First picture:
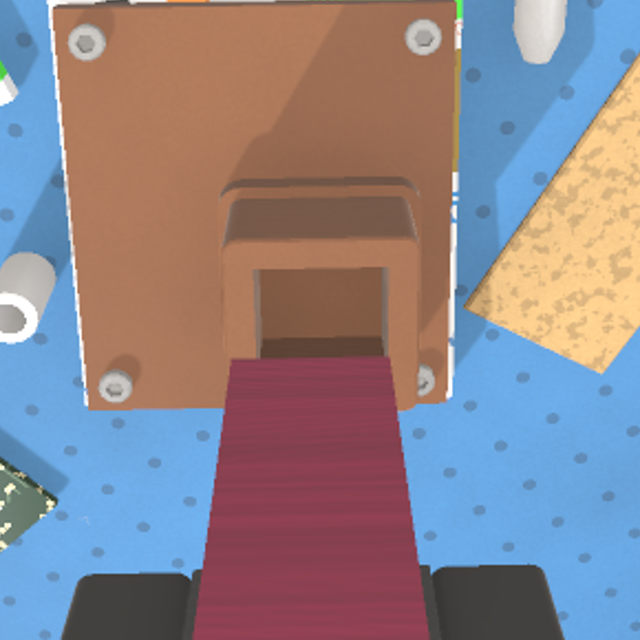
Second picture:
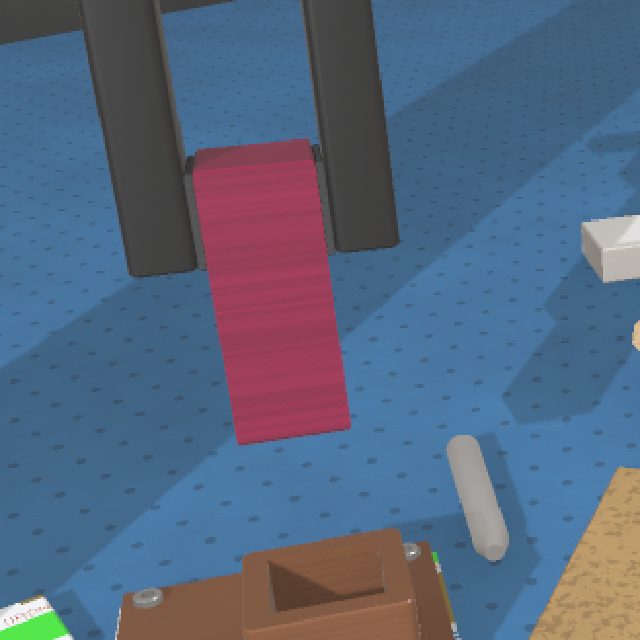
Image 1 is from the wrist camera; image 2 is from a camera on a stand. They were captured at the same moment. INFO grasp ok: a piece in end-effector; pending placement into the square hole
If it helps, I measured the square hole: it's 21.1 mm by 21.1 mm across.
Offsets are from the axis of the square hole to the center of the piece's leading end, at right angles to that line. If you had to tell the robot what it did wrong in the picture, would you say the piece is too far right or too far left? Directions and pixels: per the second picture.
I'd say it's too far left.
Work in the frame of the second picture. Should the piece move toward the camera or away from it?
toward
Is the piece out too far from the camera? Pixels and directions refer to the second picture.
Yes
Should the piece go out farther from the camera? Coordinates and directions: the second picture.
No
